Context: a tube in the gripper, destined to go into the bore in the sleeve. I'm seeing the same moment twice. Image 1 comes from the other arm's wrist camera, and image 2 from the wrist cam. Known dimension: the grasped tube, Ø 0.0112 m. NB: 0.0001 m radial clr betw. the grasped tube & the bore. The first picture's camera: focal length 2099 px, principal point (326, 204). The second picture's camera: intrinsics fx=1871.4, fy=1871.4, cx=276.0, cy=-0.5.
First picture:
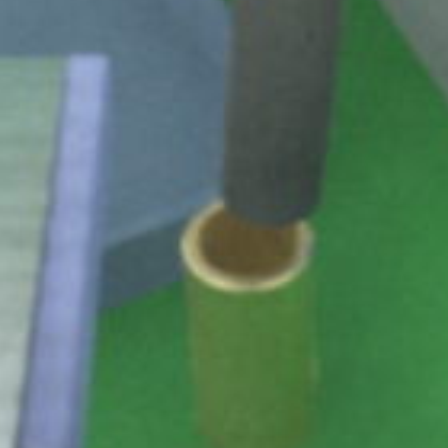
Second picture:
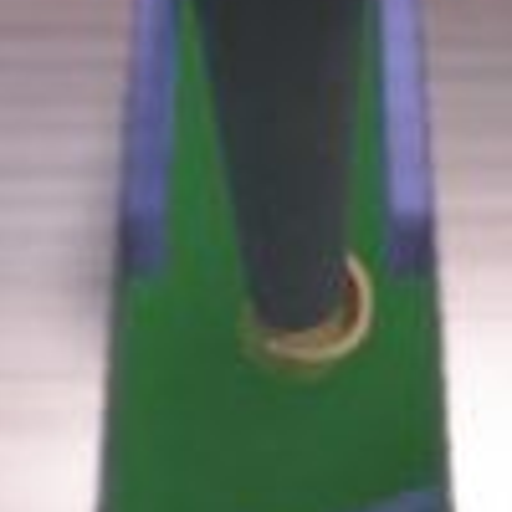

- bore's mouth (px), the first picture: (248, 239)
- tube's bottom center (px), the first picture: (270, 188)
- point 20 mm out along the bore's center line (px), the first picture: (241, 107)
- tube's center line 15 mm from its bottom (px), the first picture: (280, 91)
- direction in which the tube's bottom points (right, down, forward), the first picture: [-0.09, 0.66, 0.75]
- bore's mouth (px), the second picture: (312, 300)
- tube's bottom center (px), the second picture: (295, 282)
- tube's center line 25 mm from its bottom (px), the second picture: (293, 235)
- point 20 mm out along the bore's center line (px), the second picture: (328, 279)
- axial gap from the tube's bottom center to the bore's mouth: 8.6 mm
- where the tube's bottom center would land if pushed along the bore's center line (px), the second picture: (290, 291)
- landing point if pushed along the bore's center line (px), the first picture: (273, 243)
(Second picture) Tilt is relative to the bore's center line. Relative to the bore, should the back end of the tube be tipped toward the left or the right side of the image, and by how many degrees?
Toward the right side, 5 degrees
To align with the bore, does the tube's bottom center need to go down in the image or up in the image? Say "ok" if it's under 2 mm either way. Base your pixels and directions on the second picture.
ok
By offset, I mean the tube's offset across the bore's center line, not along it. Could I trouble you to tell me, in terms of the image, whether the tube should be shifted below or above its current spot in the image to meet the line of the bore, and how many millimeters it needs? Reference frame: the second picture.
Below, 1.0 mm
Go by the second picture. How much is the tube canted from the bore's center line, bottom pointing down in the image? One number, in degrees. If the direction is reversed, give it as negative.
4
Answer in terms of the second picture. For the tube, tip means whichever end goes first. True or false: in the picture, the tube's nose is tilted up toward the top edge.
False
